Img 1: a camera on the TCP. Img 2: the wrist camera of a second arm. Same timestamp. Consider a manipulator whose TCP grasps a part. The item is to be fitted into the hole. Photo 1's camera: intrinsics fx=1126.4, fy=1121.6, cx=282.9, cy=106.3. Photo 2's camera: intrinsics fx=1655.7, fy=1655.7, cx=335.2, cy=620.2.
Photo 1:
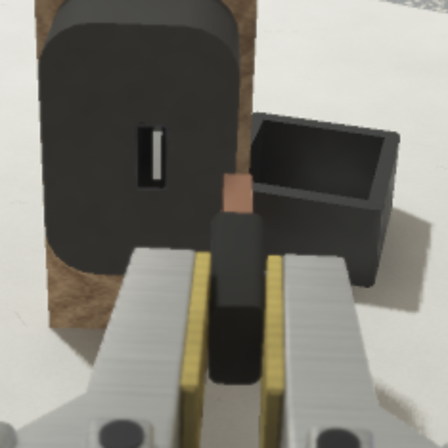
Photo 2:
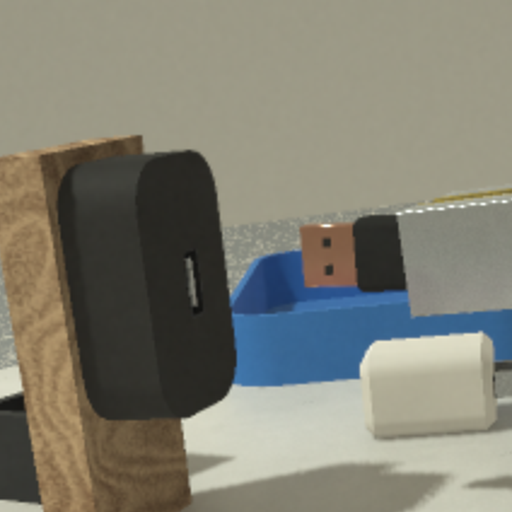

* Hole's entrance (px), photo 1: [151, 157]
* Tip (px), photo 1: [235, 205]
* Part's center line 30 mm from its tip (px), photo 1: [236, 327]
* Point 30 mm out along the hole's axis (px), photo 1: [138, 256]
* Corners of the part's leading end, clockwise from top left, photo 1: [223, 172], [251, 173], [248, 236], [220, 236]
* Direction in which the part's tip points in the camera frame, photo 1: [-0.04, -0.48, 0.88]
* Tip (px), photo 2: [306, 255]
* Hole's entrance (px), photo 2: [194, 282]
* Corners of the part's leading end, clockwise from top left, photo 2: [299, 226], [308, 223], [313, 283], [304, 287]
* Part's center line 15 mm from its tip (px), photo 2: [375, 253]
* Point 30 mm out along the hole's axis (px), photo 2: [332, 276]
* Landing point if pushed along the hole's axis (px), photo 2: [224, 259]
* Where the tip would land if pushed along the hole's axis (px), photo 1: [235, 148]
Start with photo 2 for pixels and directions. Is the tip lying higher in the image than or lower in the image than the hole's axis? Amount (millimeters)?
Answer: Higher, 4.3 mm
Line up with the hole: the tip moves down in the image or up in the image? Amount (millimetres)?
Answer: Down, 4.3 mm
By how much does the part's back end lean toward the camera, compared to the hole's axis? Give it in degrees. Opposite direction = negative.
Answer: 0
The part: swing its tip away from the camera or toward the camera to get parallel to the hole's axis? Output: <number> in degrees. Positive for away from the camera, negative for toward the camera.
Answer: 0
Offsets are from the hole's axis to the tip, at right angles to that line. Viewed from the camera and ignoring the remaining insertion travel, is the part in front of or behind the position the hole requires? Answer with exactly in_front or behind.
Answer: behind
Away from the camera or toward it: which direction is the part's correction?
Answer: Toward the camera.
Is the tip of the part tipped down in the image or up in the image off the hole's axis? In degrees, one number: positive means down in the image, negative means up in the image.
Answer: -1
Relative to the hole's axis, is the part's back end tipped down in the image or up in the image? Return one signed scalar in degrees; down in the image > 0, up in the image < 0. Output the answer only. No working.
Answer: 1
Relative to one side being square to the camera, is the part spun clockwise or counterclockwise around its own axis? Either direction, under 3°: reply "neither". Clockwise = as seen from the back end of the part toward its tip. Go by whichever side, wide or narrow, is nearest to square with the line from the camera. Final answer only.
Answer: Counterclockwise
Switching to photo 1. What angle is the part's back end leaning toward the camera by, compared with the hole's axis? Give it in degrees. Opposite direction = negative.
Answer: -1
